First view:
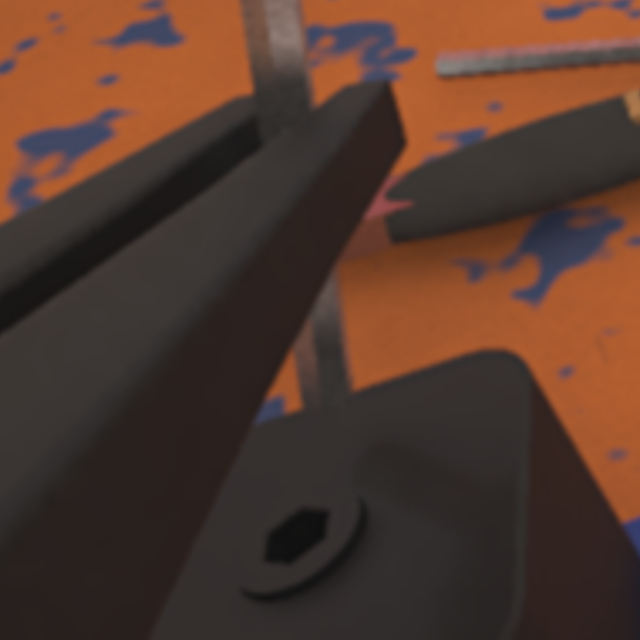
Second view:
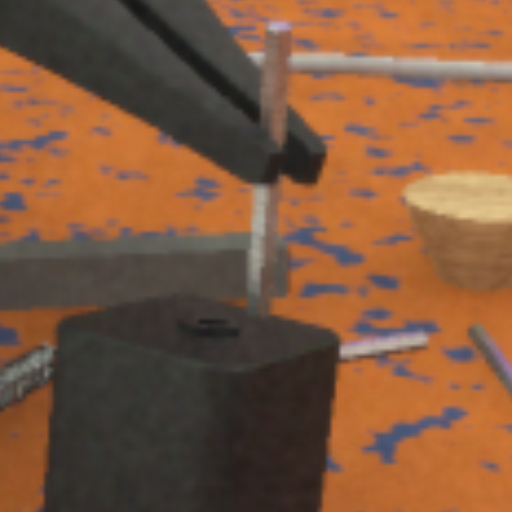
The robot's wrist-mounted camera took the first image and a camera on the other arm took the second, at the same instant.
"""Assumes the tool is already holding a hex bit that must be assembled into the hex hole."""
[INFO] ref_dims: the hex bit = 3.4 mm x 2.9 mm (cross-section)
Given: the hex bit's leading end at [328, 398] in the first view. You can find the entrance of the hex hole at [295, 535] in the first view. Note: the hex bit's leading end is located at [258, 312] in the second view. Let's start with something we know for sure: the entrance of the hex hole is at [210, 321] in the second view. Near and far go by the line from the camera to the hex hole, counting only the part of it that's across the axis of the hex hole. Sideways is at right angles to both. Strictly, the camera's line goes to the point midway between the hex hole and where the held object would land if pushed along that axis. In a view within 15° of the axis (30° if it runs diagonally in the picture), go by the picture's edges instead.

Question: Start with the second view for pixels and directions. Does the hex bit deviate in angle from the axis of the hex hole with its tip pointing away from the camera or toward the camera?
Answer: Away

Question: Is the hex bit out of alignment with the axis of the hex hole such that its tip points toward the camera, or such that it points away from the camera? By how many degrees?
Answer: Away, 17°

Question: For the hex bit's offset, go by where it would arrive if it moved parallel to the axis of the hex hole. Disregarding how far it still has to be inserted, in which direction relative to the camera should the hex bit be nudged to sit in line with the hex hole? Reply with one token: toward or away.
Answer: away

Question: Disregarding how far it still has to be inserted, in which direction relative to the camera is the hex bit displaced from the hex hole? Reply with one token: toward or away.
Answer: toward

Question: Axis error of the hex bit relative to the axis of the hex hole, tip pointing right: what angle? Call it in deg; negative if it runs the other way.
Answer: 2

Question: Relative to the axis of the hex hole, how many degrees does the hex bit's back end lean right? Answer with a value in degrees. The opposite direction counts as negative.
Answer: -2

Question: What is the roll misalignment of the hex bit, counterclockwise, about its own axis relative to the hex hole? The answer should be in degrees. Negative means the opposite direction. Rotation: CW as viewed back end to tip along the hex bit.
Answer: 0
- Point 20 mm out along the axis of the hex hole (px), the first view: [146, 355]
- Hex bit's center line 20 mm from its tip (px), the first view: [295, 167]
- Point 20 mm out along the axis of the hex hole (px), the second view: [226, 163]
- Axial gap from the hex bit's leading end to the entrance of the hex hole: 3.2 mm
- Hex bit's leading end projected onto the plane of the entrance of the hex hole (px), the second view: [255, 337]
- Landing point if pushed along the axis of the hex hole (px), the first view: [347, 423]
